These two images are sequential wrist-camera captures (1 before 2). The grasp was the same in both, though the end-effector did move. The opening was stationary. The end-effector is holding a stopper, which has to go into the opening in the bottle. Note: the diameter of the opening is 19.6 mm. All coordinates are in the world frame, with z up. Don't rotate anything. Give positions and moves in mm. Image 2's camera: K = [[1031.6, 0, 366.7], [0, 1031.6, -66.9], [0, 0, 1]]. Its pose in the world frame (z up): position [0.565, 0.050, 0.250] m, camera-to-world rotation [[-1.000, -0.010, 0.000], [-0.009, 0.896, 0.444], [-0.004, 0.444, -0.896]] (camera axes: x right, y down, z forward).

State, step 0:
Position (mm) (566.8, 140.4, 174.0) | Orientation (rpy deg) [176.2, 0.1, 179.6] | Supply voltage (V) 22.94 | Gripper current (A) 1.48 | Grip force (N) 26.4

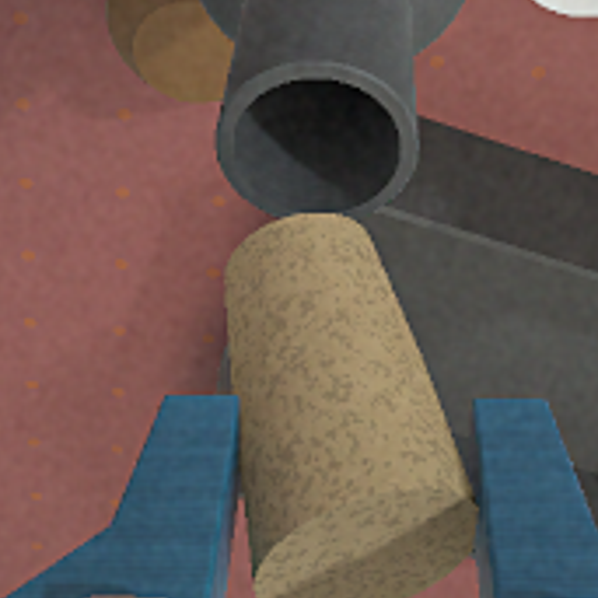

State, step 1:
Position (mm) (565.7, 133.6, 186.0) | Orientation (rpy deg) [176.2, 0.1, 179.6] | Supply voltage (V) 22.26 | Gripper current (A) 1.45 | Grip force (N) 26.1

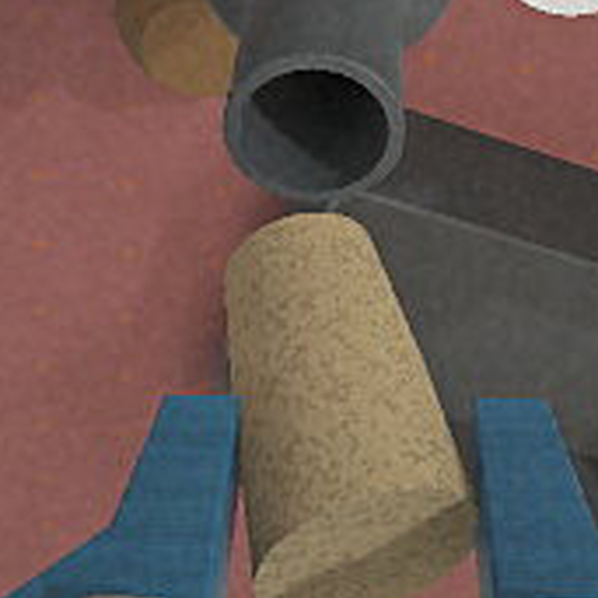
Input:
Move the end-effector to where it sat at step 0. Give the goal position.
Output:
(566.8, 140.4, 174.0)
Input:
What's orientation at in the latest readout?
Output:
[176.2, 0.1, 179.6]
